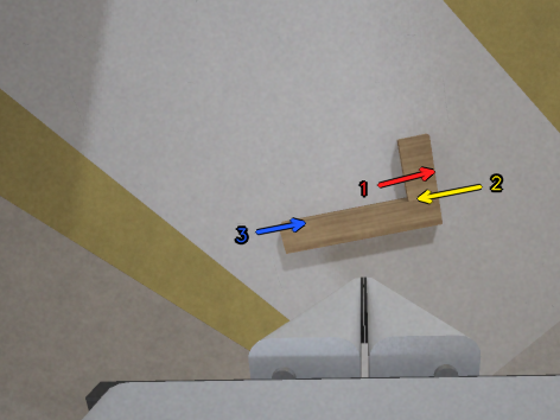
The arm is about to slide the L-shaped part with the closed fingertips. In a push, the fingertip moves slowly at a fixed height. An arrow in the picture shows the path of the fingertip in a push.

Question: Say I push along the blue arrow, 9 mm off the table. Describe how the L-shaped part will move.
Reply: It slides along with almost no turn.
